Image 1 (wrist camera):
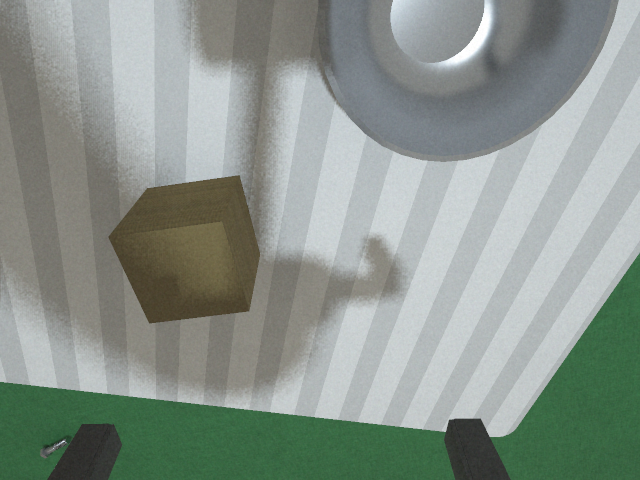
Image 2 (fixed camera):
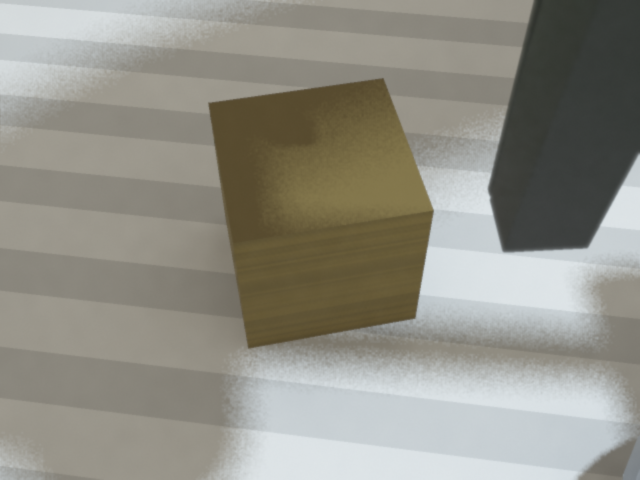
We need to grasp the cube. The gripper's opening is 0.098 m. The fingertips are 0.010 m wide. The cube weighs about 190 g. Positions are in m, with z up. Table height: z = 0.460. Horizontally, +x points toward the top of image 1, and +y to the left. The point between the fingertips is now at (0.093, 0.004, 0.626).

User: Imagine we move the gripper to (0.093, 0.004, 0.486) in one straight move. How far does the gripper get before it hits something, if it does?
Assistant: About 0.108 m
